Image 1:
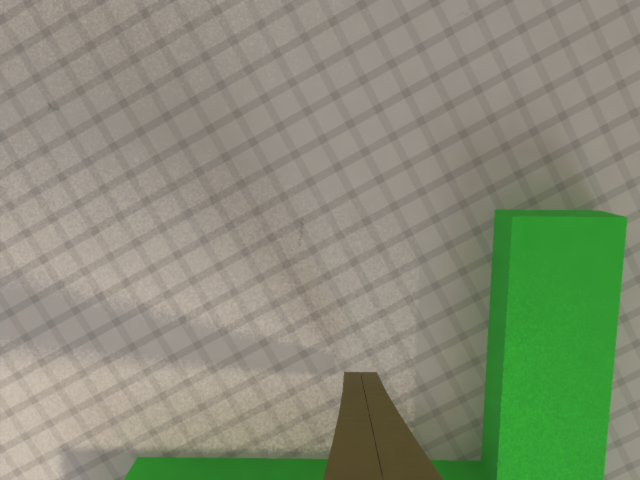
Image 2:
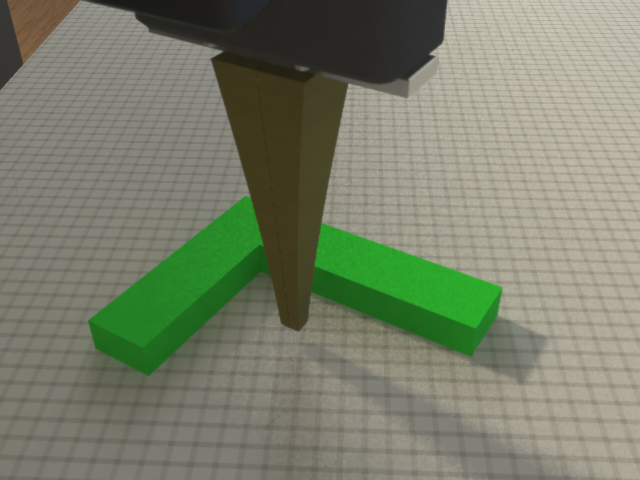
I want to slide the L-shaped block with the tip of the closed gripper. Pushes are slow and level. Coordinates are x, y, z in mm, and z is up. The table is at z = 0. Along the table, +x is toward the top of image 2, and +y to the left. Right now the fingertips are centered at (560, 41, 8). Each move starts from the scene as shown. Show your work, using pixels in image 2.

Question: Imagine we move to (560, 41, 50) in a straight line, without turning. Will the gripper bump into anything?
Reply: Path of the gripper's tip: (294, 325) to (291, 244)
Height above the table: 8 mm to 50 mm
Nothing is in the way.
Answer: No

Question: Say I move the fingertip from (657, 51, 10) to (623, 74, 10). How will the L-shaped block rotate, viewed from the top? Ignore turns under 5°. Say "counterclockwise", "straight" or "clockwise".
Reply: Center of mass: (288, 277)
Path: (280, 193) to (229, 232)
Looking along the push, its line passes 42 mm right of the center of mass.
Pushing on the right turns it counterclockwise.
Answer: counterclockwise
